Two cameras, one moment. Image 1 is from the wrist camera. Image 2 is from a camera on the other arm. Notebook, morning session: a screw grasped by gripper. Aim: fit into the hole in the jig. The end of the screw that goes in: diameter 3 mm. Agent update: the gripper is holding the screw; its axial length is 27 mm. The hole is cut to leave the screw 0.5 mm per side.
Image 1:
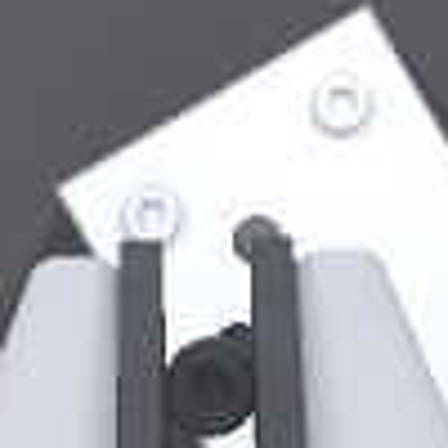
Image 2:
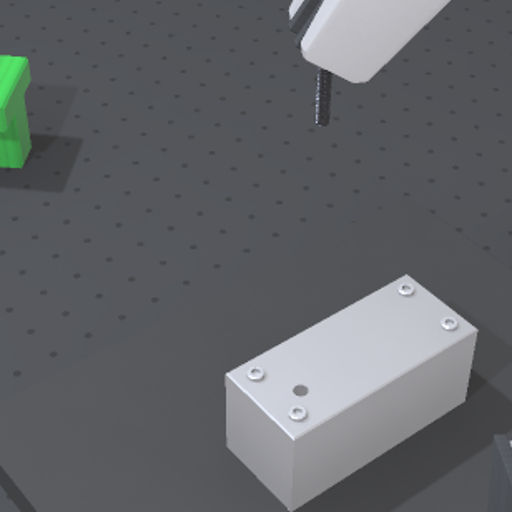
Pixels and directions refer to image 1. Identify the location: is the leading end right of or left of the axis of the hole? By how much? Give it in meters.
0.000 m
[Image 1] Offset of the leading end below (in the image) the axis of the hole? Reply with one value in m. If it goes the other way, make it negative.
0.002
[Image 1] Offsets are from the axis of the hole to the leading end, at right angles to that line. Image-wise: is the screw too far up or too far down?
Too far down
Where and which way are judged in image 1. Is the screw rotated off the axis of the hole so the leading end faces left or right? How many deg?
2 deg right
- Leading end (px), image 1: (239, 349)
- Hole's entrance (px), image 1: (257, 241)
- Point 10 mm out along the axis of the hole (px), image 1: (256, 247)
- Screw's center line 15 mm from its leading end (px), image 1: (223, 370)
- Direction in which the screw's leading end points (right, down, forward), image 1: [0.02, 0.09, 1.00]
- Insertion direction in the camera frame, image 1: [-0.01, 0.09, 1.00]
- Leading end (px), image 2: (322, 122)
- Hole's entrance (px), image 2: (300, 390)
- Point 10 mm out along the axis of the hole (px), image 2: (301, 362)
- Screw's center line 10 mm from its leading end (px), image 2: (324, 82)
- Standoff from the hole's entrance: 0.081 m
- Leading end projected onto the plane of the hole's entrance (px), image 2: (308, 389)
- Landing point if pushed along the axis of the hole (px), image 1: (259, 267)
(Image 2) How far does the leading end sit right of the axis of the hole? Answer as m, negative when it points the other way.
0.002
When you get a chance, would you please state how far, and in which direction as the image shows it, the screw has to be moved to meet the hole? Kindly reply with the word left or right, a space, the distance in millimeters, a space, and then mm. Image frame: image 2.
left 2 mm
